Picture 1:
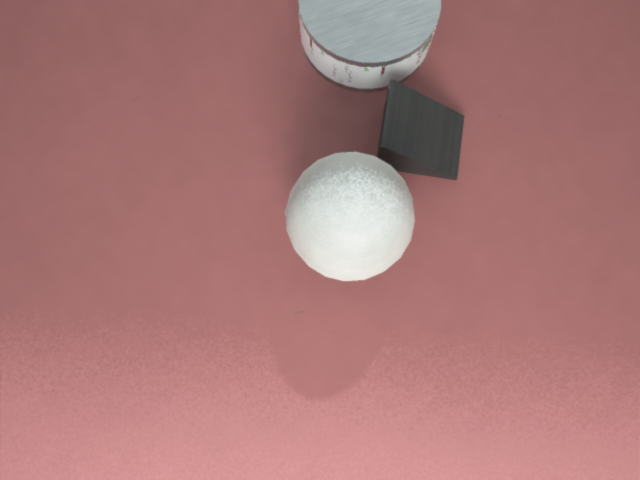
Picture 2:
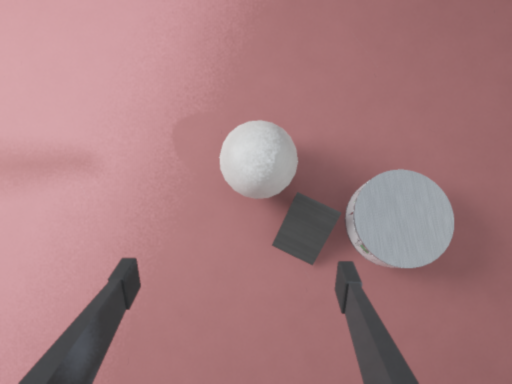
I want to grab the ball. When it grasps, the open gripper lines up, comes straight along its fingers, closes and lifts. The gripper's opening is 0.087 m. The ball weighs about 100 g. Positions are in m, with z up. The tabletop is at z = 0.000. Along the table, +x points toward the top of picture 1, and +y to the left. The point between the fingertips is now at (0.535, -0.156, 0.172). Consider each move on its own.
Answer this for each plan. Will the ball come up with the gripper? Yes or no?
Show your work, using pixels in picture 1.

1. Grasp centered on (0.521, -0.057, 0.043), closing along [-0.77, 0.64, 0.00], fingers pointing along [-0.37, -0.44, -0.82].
Open fingertips: (287, 266) and (392, 144)
Their height above the table: 0.043 m
Way in: clear.
The fingers overlap it by 0.023 m from their tips.
Width at the pads: 0.063 m
Once gripped, the pads press on it about 15° from head-on.
Weight: about 100 g
Center of mass: (349, 216)
The pads can hold that.
Answer: Yes

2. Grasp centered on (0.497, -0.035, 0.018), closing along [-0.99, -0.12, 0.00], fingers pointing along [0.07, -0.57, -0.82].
Open fingertips: (293, 184) and (310, 335)
Their height above the table: 0.018 m
Way in: clear.
The fingers overlap it by 0.020 m from their tips.
They only catch its edge, so the first finger pushes it aside.
Answer: No

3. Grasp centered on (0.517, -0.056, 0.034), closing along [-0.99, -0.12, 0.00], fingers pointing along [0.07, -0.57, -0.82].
Open fingertips: (329, 142) and (350, 296)
Their height above the table: 0.034 m
Way in: clear.
The fingers overlap it by 0.032 m from their tips.
Width at the pads: 0.068 m
Once gripped, the pads press on it head-on.
Weight: about 100 g
Center of mass: (349, 216)
The pads can hold that.
Answer: Yes
